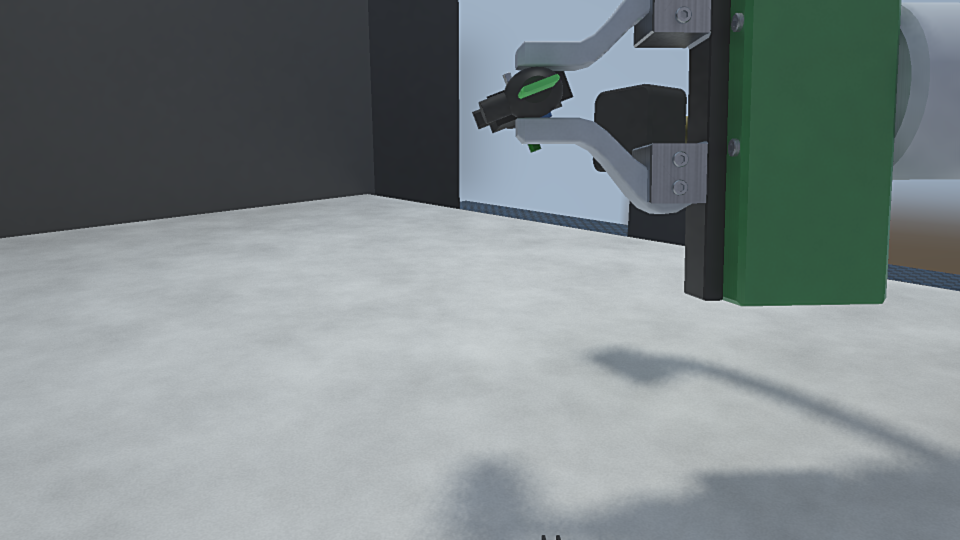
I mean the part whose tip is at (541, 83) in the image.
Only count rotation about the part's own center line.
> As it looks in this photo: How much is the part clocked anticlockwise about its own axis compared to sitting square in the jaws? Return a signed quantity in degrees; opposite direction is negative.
20.7
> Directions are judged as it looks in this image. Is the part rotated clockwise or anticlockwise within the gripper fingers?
Anticlockwise
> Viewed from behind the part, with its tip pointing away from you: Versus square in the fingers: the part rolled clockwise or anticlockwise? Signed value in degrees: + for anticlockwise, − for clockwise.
-20.7
